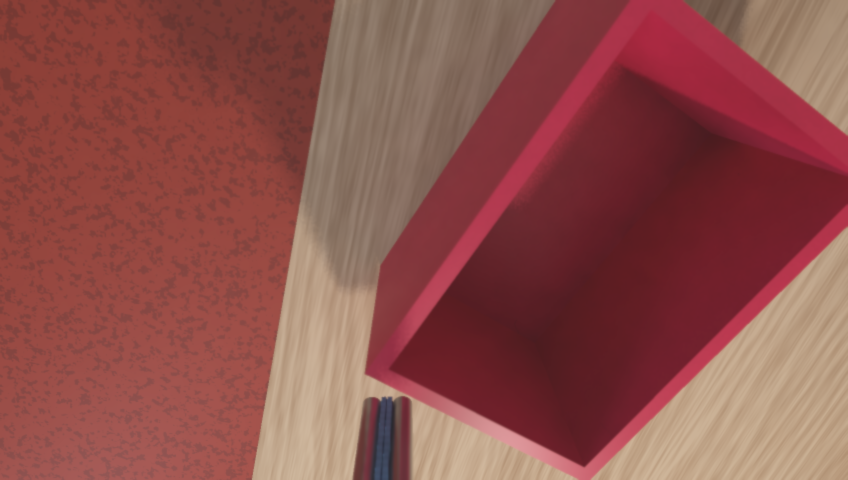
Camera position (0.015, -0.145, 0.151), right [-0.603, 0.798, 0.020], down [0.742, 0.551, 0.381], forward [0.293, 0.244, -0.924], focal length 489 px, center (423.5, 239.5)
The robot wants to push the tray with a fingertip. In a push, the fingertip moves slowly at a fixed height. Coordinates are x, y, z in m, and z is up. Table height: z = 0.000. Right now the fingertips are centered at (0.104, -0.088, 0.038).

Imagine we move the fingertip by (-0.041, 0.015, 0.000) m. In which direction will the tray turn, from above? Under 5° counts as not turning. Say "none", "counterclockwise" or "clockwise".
counterclockwise
